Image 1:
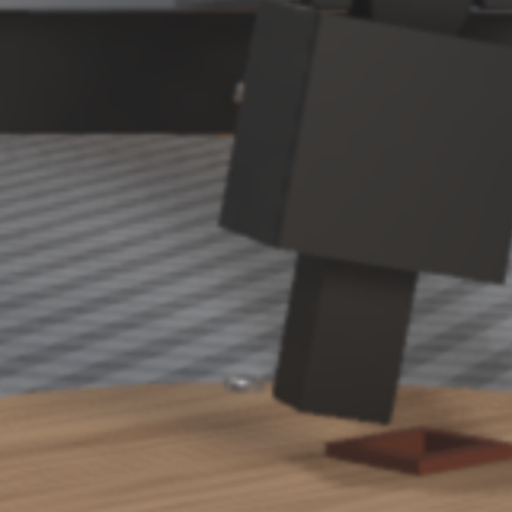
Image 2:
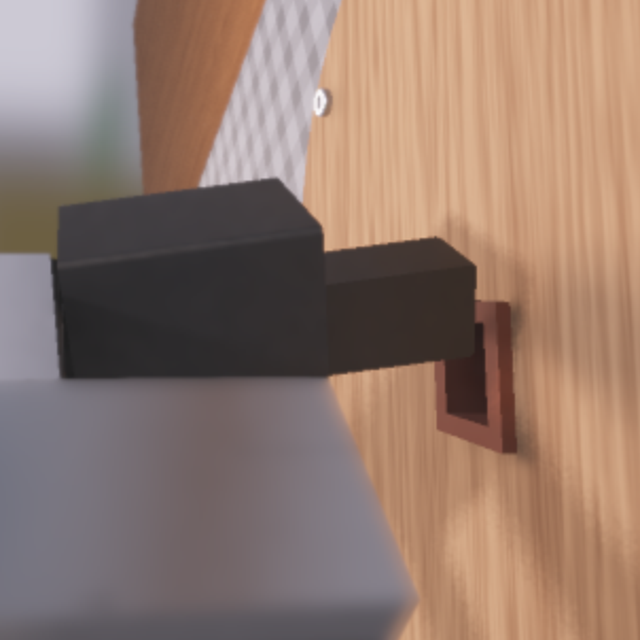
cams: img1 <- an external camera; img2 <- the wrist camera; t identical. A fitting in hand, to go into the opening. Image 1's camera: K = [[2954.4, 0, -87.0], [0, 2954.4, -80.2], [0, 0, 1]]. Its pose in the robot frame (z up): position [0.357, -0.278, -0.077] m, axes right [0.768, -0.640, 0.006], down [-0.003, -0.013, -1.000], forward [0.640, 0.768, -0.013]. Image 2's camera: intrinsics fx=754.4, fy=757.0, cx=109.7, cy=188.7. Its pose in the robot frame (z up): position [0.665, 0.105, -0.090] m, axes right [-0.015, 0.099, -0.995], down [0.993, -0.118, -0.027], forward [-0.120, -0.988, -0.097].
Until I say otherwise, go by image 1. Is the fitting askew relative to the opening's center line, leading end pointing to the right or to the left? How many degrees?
Left, 10°
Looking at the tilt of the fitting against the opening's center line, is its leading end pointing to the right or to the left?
Left
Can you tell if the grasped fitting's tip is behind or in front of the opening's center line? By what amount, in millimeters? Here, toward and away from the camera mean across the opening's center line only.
In front, 3.9 mm
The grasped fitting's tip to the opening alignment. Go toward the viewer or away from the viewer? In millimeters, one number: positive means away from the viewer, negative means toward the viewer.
+3.9
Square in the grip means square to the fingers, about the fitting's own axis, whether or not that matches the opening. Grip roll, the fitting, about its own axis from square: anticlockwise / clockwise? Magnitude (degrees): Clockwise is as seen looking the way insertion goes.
Anticlockwise, 17°
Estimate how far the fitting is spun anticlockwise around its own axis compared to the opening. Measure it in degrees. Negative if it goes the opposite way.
-24
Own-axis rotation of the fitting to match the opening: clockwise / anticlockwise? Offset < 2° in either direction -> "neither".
Anticlockwise
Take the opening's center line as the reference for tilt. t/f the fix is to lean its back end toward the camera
true
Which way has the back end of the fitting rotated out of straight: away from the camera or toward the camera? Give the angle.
Away from the camera, 3°
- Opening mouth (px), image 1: (420, 442)
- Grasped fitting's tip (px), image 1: (330, 412)
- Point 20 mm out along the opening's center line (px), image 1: (422, 301)
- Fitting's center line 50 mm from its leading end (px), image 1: (394, 61)
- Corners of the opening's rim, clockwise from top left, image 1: (356, 443), (424, 431), (485, 442), (417, 455)
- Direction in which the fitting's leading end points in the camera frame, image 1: [-0.18, 0.98, -0.01]
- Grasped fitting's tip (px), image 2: (457, 294)
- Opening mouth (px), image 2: (464, 369)
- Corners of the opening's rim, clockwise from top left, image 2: (442, 318), (483, 322), (488, 427), (446, 413)
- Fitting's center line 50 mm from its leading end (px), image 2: (110, 341)
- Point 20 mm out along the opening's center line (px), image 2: (335, 369)
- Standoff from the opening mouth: 4.6 mm
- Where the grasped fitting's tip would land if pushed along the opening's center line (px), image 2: (488, 294)
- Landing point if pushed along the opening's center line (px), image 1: (329, 444)
